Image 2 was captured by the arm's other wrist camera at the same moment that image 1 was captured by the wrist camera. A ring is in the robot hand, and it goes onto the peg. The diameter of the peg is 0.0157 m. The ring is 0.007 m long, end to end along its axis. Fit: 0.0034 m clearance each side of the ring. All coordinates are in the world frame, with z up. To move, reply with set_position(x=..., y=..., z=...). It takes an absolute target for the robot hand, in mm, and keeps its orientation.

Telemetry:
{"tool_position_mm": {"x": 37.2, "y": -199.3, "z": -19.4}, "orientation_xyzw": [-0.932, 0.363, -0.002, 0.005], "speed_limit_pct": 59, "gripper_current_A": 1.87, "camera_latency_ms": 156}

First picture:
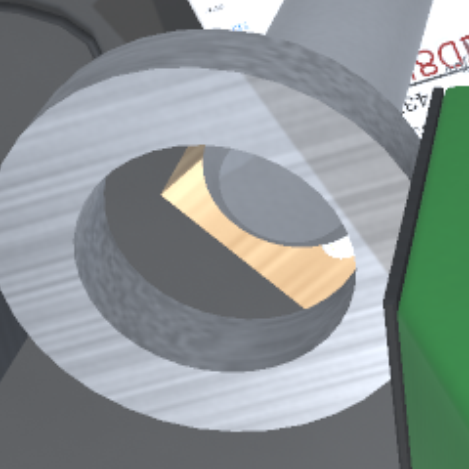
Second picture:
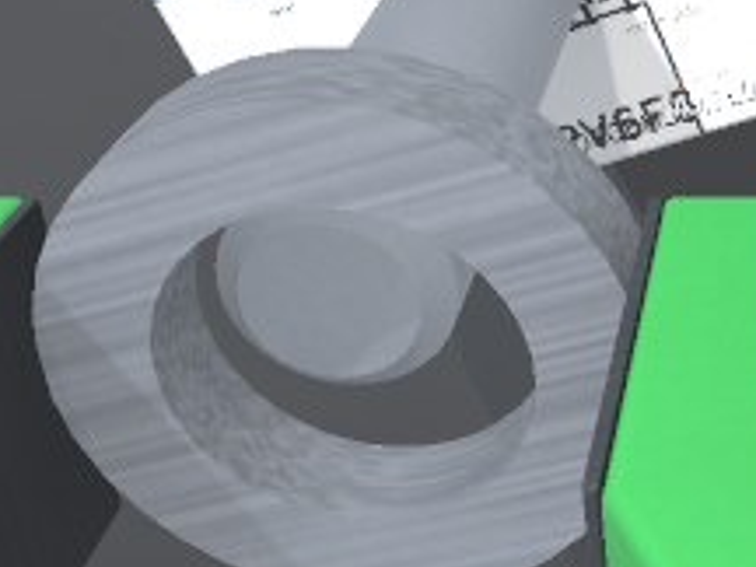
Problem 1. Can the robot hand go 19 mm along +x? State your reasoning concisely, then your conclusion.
Now at {"x": 37.2, "y": -199.3, "z": -19.4}
Move by {"x": 19.0, "y": 0.0, "z": 0.0}
x: 37.2 + 19.0 = 56.2
y: -199.3 + 0.0 = -199.3
z: -19.4 + 0.0 = -19.4
So: set_position(x=56.2, y=-199.3, z=-19.4)
